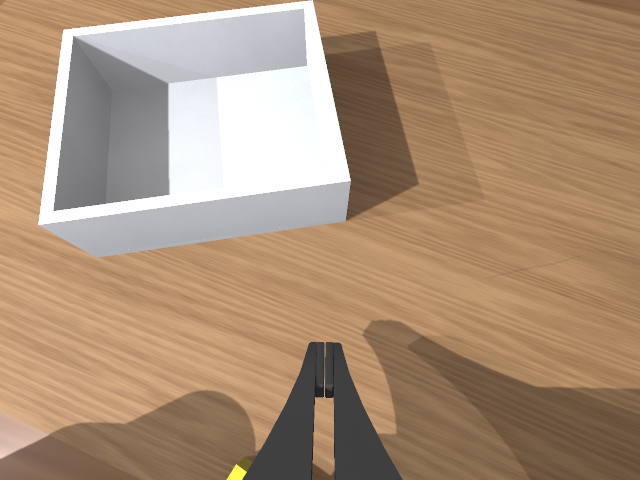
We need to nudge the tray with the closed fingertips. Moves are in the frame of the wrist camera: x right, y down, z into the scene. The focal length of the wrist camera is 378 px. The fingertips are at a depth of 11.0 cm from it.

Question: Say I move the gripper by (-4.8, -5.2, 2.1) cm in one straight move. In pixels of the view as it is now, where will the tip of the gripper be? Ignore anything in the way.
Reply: (184, 181)

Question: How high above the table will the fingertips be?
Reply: 2.0 cm

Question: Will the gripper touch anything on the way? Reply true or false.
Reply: true

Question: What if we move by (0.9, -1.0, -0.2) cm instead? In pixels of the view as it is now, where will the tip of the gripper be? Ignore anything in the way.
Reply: (357, 315)

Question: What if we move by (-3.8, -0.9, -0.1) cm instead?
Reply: (194, 315)
